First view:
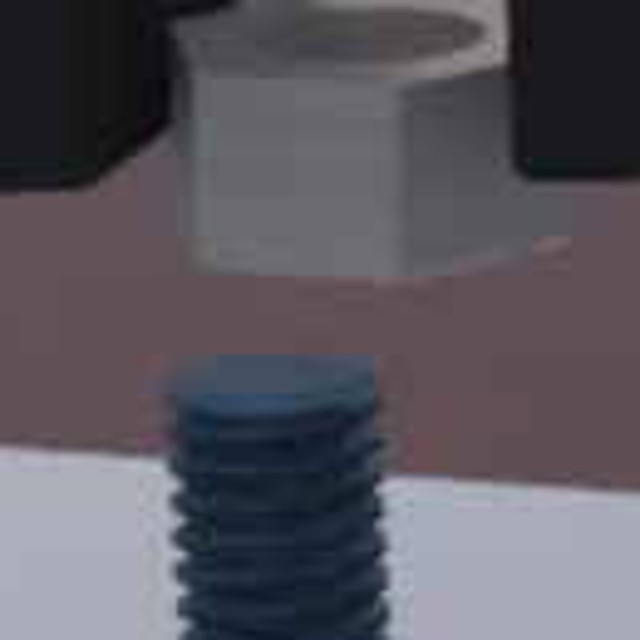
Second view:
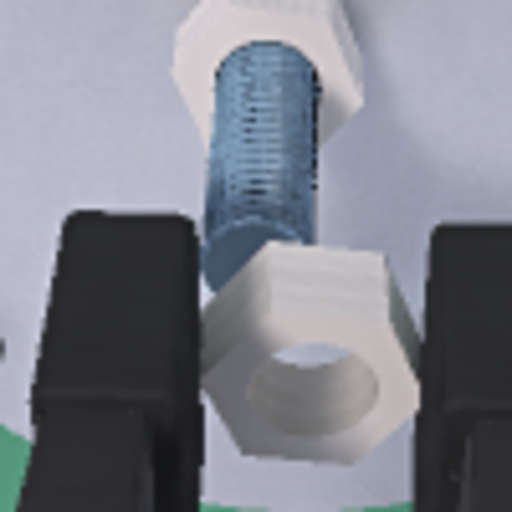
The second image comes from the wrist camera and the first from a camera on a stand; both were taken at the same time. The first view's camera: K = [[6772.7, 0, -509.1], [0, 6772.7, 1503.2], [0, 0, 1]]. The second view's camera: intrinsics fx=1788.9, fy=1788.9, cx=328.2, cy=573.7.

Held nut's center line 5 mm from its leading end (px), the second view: (312, 361)
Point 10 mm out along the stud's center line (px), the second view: (251, 343)
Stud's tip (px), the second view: (256, 268)
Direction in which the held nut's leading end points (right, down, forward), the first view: [0.06, 0.90, 0.43]
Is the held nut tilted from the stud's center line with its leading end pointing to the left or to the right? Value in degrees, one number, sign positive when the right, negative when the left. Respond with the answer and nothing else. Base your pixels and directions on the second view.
-3.0
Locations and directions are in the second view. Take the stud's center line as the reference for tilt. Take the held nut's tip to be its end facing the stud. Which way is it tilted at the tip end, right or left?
left
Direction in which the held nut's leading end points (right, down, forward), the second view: [-0.04, -0.77, 0.64]
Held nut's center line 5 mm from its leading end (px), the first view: (367, 116)
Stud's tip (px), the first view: (271, 373)
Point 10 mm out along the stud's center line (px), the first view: (260, 147)
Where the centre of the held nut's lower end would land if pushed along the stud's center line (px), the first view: (374, 374)
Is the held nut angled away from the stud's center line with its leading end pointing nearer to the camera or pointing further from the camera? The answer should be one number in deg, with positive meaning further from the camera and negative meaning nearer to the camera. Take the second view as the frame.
-3.3
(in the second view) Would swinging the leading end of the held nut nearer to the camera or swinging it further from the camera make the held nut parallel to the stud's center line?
Further
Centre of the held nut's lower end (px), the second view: (310, 319)
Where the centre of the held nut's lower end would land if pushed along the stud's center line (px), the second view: (311, 272)
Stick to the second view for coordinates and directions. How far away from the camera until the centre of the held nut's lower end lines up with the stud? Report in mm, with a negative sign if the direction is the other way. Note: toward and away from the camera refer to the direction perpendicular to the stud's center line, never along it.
0
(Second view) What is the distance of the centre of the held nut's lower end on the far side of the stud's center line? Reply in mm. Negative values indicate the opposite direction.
0
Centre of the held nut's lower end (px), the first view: (367, 229)
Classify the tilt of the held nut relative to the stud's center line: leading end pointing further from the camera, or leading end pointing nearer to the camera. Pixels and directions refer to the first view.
Further
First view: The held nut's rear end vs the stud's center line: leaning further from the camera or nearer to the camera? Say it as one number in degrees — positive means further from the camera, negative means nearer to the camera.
-4.0
